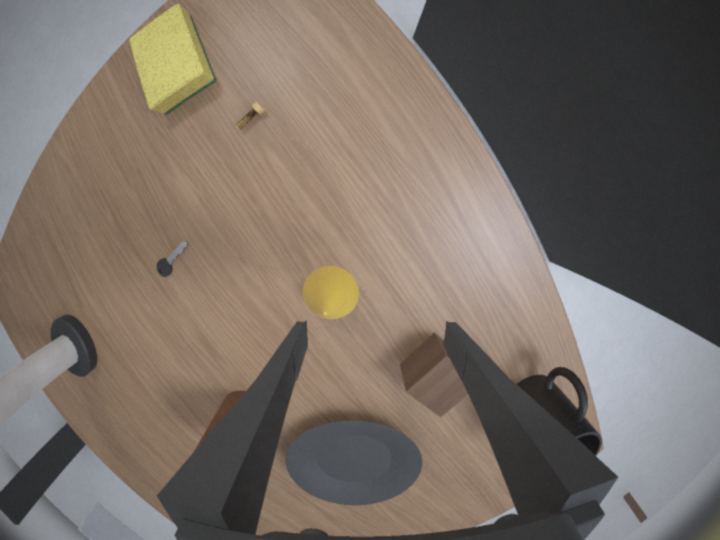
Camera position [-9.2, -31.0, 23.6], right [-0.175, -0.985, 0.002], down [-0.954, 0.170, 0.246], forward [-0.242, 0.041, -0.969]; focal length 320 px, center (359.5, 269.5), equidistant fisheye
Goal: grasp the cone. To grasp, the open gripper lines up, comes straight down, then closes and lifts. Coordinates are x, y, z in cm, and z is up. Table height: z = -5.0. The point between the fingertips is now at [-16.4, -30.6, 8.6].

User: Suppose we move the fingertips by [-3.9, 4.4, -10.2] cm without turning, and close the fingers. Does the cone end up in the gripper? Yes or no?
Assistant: No

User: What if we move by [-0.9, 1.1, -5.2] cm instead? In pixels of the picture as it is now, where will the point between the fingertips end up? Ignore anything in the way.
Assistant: [358, 315]

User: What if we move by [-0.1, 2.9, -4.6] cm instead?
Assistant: [329, 312]

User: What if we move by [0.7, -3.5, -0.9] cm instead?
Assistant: [438, 303]

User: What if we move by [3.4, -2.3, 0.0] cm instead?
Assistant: [412, 263]

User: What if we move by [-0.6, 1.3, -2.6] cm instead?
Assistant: [354, 328]

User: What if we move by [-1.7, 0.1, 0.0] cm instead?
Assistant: [380, 361]

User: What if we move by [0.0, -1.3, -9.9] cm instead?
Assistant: [386, 278]

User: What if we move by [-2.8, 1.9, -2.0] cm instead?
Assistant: [352, 364]
